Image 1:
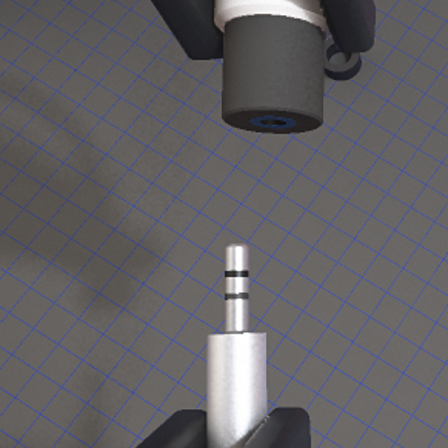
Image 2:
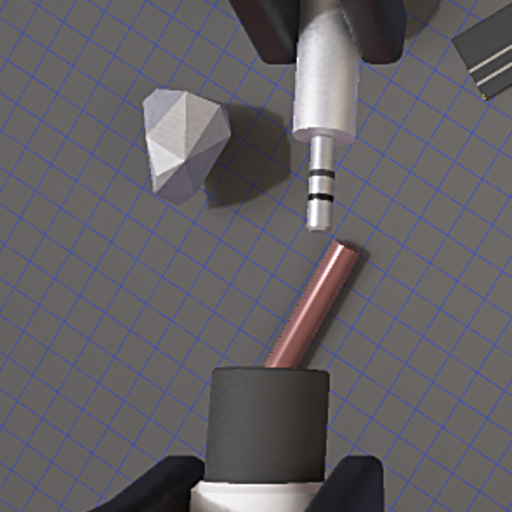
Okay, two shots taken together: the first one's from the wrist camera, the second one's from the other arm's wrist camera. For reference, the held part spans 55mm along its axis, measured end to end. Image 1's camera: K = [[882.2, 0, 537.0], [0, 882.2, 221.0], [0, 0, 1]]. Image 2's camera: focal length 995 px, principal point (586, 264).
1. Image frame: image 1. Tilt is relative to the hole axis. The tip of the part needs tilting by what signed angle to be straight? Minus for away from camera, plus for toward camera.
-2°
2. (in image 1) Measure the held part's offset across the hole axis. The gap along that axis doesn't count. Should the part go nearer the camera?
Yes
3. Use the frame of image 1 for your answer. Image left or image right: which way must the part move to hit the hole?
Image right
